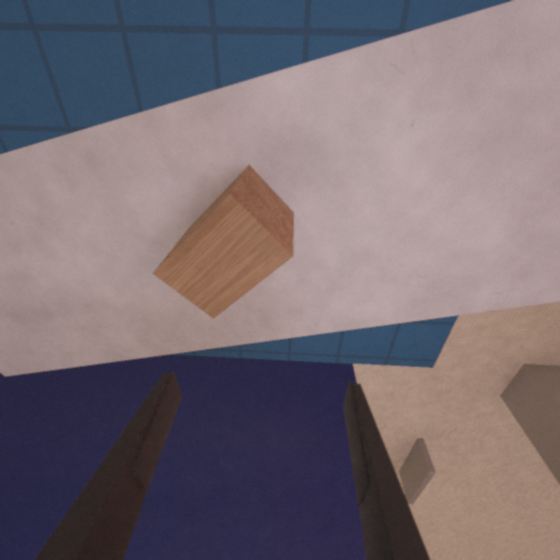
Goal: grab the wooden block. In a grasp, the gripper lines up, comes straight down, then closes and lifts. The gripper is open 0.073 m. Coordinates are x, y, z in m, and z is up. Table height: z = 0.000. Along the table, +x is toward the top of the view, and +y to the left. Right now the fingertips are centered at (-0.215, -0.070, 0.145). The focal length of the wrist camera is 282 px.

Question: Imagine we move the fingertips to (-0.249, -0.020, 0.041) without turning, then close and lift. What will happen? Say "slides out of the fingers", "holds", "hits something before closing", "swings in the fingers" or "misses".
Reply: slides out of the fingers

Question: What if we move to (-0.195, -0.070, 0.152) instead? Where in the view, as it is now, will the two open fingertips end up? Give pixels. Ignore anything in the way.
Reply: (162, 368) and (355, 378)

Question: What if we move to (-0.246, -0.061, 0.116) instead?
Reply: (191, 375) and (316, 381)

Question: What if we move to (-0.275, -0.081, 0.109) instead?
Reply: (232, 394) and (343, 400)

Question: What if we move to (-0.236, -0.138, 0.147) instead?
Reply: (330, 423) and (491, 432)

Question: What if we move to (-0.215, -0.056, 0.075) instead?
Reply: (195, 290) and (308, 295)

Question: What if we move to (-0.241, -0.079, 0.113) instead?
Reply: (221, 366) and (347, 372)

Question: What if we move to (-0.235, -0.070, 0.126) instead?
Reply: (198, 376) and (335, 383)
